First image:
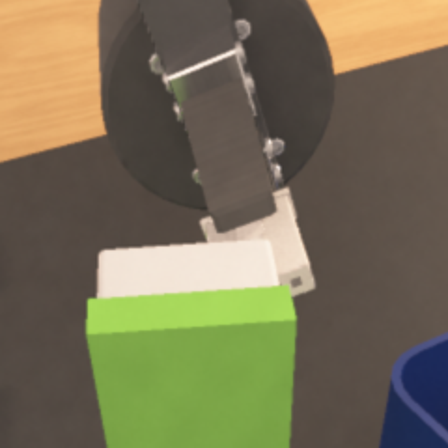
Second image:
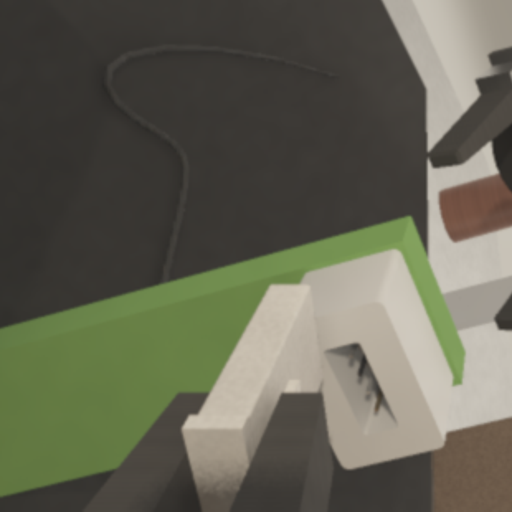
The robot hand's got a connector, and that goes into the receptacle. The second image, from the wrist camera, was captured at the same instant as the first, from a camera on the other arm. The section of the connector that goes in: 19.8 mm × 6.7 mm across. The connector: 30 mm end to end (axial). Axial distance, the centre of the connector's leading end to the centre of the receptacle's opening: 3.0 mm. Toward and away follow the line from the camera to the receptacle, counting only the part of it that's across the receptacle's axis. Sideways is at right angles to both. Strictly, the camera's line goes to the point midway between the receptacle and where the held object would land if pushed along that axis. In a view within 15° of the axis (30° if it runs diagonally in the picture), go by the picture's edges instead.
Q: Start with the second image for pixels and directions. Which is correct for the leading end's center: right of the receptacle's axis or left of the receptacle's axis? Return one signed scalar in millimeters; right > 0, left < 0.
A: -14.0
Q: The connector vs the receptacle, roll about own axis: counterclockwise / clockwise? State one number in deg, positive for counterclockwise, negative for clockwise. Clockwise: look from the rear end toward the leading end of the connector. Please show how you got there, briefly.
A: Across its leading end, its midline runs from [277, 332] to [317, 332]
Matched to the receptacle, that would run from [279, 337] to [315, 327]
So it's rolled about 17° clockwise
Answer: -17
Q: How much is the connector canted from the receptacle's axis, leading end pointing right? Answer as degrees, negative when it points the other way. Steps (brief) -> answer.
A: Leading end at [297, 332]
20 mm back along its center line: [254, 429]
If it were straight, that would be at [251, 425]
The difference has a component of 3.4 px right
At about 7.29 px/mm, that's 3.4 / 7.29 = 0.5 mm
Its rear end leans asin(0.5 / 20) = 1° that way, so its leading end points left
Answer: -1
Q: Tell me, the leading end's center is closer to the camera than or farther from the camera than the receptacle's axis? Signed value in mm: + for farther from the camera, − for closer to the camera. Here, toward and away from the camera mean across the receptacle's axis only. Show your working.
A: The second image: leading end at [297, 332], receptacle at [361, 390]
The first image: leading end at [267, 292], receptacle at [187, 289]
Let g be the gap along the axis, d the offset away from the second image's camera, and s the offset to the right in the second image
s ≈ -14.0 mm
In the second image it looks -6.0 mm out along the axis: 0.69 g + 0.72 d + 0.06 s = -6.0
In the first image it looks -2.0 mm out along the axis: 0.58 g - 0.51 d + 0.64 s = -2.0
Solving: g = 3.1 mm, d = -10.1 mm
Answer: -10.1
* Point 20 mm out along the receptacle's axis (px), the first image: [183, 235]
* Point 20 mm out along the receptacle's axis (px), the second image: [332, 486]
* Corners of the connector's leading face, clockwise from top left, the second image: [269, 283], [310, 283], [323, 378], [285, 378]
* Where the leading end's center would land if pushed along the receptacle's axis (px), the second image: [302, 321]
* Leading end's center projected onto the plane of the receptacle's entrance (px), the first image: [268, 301]
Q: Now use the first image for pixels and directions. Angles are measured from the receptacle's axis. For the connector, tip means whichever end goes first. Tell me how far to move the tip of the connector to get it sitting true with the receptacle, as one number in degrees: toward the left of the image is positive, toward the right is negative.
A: 2°
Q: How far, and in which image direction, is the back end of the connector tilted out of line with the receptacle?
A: 2° to the left
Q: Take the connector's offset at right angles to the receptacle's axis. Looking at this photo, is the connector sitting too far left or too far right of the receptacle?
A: It's sitting too far right.
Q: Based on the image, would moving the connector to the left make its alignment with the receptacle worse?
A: No
